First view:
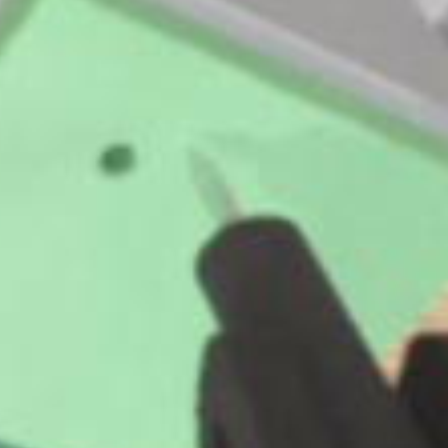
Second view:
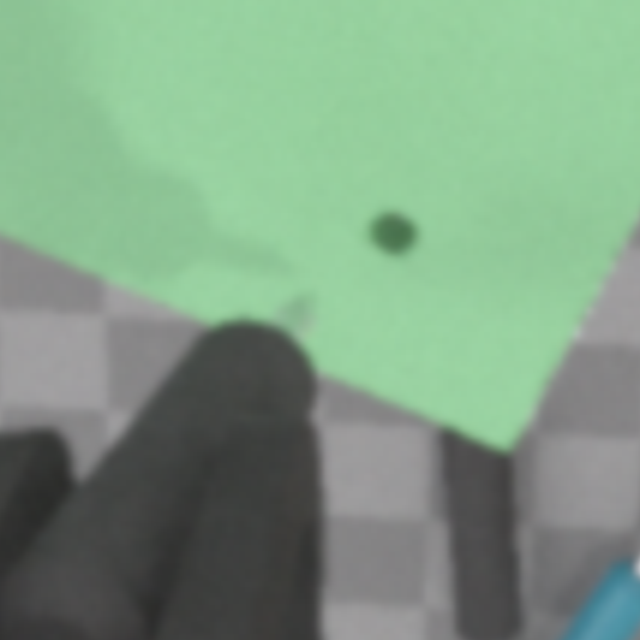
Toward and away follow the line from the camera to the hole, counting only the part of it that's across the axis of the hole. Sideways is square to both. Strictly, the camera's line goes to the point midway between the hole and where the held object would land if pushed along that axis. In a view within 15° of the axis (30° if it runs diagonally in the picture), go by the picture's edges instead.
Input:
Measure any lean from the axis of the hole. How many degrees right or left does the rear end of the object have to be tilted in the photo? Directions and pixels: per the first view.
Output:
4° left.
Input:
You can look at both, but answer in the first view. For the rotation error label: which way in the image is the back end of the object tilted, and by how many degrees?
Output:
Right, 4°
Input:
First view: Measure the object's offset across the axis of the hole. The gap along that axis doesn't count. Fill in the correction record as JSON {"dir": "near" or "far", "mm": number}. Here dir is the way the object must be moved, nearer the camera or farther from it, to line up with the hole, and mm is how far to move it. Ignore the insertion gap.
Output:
{"dir": "far", "mm": 1.0}
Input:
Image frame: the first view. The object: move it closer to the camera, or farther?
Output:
Farther
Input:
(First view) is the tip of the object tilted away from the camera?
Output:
no
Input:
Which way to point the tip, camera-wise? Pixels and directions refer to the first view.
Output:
Away from the camera.
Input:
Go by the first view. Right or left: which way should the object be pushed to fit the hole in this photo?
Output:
It should be pushed to the left.
